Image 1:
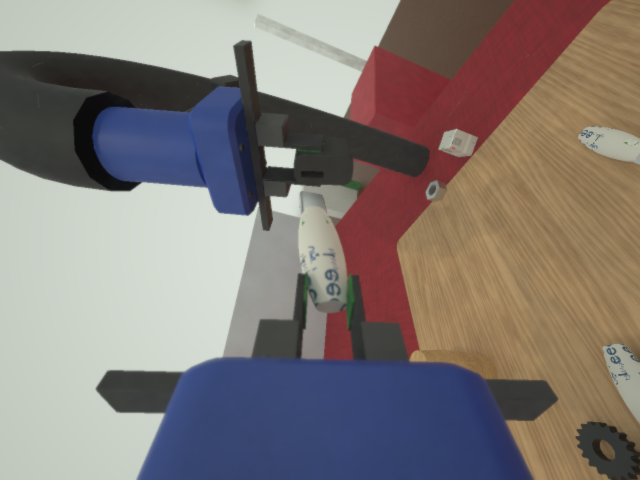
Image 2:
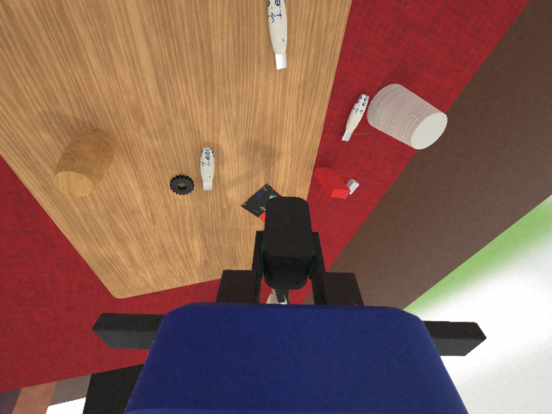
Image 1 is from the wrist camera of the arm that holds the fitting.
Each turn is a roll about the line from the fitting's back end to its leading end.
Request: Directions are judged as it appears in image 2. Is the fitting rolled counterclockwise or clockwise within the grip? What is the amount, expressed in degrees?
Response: Counterclockwise, 16°
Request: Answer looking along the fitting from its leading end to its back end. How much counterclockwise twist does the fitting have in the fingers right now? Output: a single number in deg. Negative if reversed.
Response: 16
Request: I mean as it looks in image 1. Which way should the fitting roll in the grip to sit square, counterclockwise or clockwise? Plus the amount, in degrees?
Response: Counterclockwise, 16°
